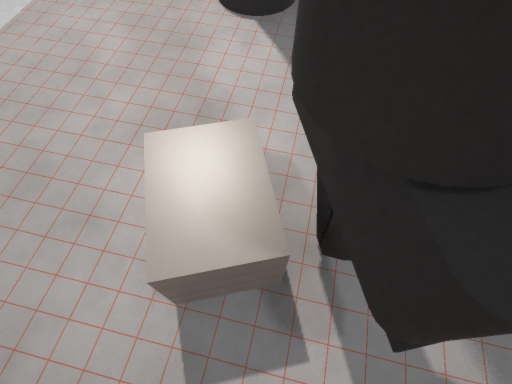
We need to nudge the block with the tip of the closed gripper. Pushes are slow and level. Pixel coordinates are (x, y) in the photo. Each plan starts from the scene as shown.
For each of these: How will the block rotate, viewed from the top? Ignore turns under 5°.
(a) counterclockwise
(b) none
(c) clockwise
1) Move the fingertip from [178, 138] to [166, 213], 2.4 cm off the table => a
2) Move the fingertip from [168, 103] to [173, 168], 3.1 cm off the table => a
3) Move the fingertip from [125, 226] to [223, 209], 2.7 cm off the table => b
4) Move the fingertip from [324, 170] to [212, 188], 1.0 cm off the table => a
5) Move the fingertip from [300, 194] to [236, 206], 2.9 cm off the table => b
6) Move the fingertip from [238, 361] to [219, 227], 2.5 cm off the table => b
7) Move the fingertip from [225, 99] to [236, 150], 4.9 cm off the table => c
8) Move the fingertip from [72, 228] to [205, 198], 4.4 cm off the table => b
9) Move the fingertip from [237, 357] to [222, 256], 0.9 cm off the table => b
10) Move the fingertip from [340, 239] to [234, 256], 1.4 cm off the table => c
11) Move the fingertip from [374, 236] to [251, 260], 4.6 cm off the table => c
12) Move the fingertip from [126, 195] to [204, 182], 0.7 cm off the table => c
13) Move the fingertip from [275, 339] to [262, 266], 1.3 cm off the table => a
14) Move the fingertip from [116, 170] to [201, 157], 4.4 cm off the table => c
